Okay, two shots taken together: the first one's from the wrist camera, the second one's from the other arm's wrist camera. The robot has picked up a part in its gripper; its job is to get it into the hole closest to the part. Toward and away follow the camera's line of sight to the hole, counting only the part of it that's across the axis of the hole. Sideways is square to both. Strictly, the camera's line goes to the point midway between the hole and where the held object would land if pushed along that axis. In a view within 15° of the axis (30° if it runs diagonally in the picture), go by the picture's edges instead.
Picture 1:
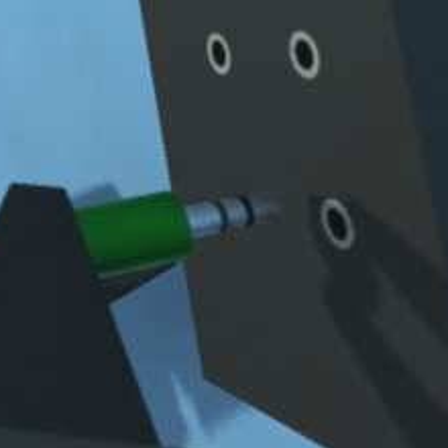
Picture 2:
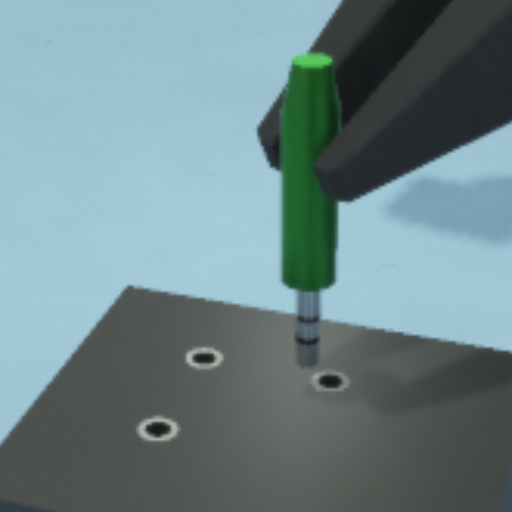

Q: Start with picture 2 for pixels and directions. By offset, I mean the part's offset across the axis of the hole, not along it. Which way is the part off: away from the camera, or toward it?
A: toward

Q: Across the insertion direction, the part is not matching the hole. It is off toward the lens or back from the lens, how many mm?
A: Toward the lens, 3.6 mm.

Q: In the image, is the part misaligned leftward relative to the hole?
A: Yes

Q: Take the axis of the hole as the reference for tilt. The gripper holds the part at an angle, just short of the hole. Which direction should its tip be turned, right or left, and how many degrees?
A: Left, 2 degrees

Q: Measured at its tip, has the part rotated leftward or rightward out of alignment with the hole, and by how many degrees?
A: Rightward, 2°
